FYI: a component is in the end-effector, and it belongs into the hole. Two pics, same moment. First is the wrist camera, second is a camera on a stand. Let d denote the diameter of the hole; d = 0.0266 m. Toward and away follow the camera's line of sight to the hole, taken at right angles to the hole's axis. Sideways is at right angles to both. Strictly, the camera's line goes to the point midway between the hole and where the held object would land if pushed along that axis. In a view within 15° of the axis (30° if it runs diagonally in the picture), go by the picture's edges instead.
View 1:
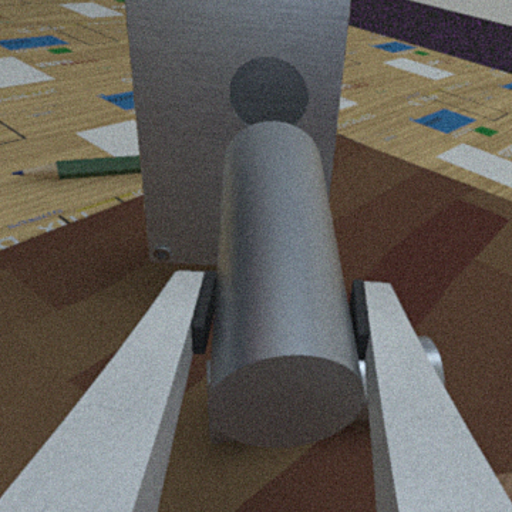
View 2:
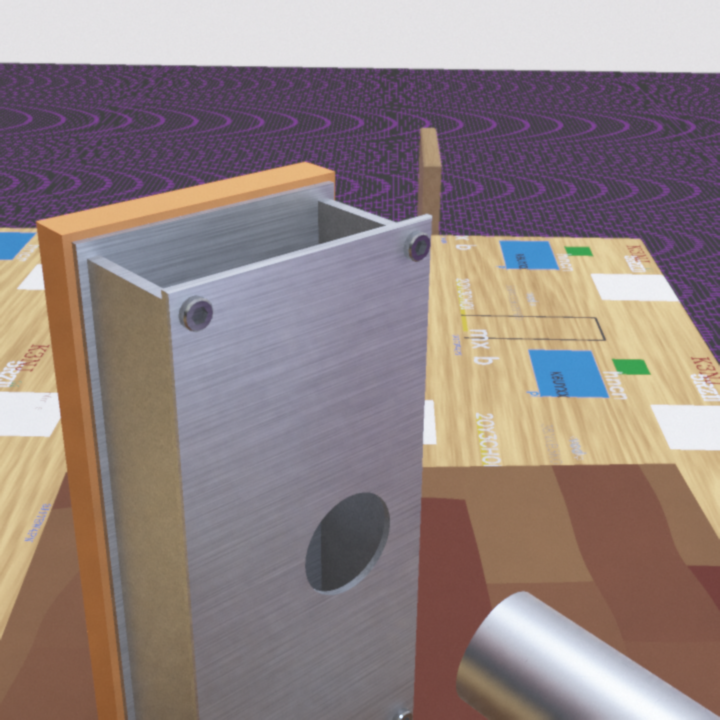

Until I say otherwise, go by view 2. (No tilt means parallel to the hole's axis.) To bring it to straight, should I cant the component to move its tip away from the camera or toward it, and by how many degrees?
Tip away from the camera, 7°

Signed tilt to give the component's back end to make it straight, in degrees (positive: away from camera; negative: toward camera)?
-7°

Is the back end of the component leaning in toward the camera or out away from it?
away

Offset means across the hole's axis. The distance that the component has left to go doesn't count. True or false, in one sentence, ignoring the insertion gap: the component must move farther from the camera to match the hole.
False, it must not move farther from the camera.

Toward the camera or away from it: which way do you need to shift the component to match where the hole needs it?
Toward

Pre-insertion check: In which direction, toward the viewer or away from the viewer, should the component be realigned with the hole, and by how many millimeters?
Toward the viewer, 5.2 mm
